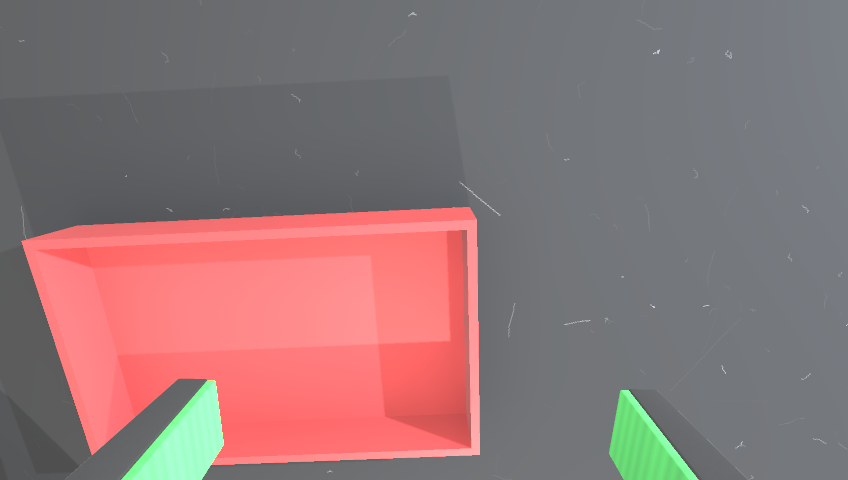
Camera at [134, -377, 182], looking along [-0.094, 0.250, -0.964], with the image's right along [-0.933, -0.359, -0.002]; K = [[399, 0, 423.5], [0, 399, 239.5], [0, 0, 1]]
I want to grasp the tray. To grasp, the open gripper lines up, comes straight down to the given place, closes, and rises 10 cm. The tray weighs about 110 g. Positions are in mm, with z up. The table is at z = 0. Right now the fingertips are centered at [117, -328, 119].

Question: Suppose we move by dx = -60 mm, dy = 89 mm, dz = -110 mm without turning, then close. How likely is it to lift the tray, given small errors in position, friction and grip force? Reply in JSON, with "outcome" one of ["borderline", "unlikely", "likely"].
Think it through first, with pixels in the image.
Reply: Open fingertips: [396, 438] and [537, 442]
Their height above the table: 9 mm
Way in: a finger hits the tray at [393, 455].
Answer: {"outcome": "unlikely"}

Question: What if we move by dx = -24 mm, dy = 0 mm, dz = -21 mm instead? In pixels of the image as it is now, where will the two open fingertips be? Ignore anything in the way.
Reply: [358, 384] and [661, 391]

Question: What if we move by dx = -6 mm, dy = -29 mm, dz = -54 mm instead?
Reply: [349, 218] and [595, 224]

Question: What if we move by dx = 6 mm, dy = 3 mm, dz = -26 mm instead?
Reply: [248, 342] and [540, 349]

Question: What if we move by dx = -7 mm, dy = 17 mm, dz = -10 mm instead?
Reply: [255, 450] and [583, 458]

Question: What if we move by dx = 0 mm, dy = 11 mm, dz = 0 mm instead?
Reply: [208, 455] and [587, 464]
